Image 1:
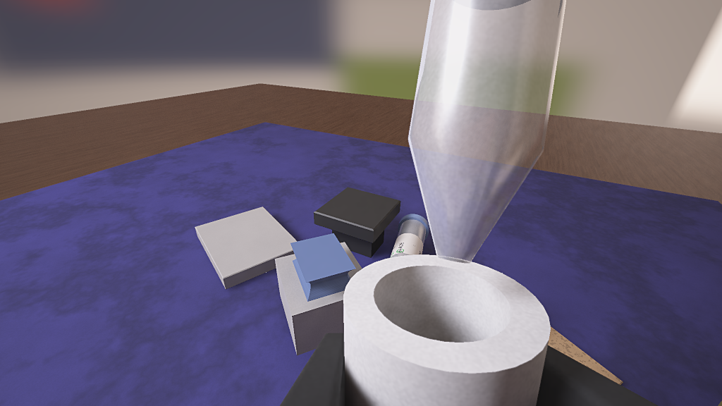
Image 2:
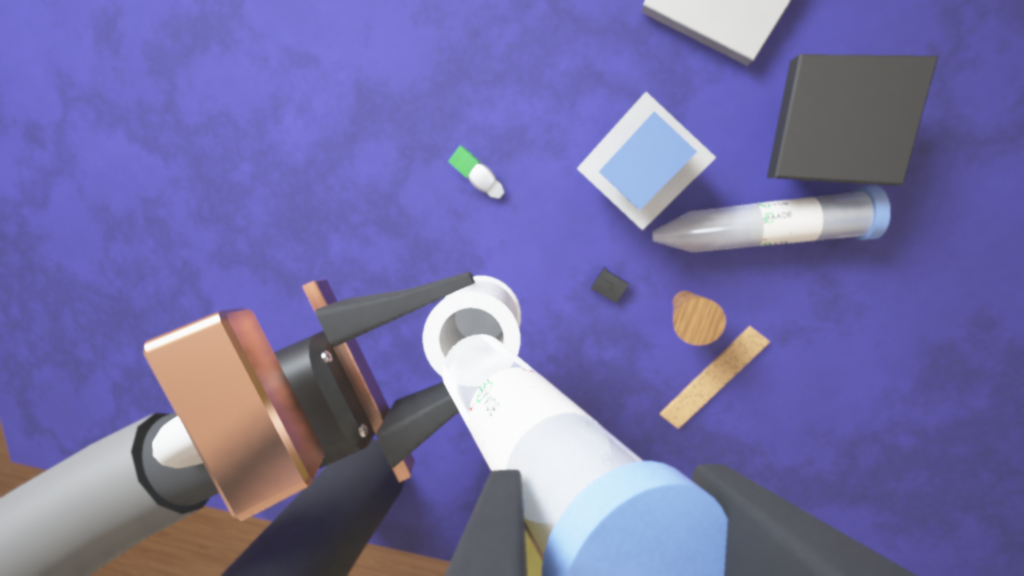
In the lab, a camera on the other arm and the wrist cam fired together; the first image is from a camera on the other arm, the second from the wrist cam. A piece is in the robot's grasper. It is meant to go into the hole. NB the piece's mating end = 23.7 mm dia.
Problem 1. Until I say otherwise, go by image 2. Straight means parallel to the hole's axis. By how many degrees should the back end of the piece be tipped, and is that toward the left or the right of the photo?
20°, toward the left.
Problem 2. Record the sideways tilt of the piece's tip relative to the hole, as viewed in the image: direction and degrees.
Left, 20°
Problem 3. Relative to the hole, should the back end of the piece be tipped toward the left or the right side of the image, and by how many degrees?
Toward the left side, 20 degrees
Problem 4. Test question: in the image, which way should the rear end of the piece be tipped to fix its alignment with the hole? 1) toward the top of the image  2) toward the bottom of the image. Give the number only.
1
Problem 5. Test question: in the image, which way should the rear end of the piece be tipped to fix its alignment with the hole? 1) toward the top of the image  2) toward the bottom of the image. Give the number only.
1
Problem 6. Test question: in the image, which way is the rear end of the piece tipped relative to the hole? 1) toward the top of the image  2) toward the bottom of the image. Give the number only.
2
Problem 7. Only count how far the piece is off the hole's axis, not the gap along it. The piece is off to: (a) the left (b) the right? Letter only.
a
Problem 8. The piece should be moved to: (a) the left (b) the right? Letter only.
b
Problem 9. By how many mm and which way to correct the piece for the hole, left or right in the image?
2.3 mm right
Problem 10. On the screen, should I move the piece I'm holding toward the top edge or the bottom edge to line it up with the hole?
top
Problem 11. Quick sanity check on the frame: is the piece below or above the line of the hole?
Below
